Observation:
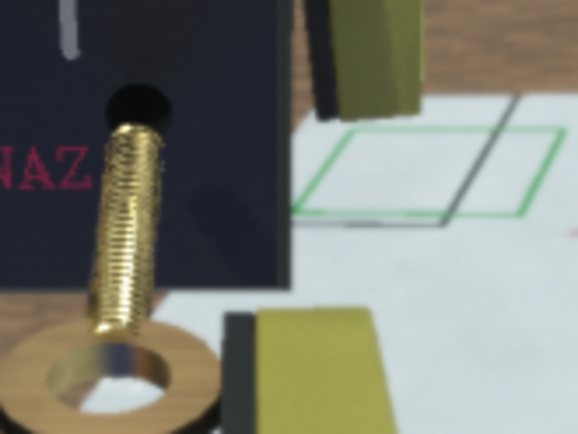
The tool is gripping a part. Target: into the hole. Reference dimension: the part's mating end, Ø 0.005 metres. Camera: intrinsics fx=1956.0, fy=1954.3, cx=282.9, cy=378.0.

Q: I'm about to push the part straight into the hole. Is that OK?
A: Yes. It's lined up and straight, so push it straight in.
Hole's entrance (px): (139, 113)
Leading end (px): (135, 148)
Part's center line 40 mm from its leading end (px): (108, 412)
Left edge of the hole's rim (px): (105, 110)
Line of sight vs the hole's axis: 27°
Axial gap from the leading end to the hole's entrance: 7 mm
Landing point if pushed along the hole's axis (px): (139, 113)
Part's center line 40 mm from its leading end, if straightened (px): (108, 412)
